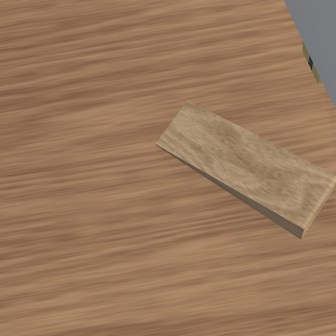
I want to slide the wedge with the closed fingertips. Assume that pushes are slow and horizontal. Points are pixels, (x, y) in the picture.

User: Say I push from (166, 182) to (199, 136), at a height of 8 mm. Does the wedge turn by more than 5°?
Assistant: Yes
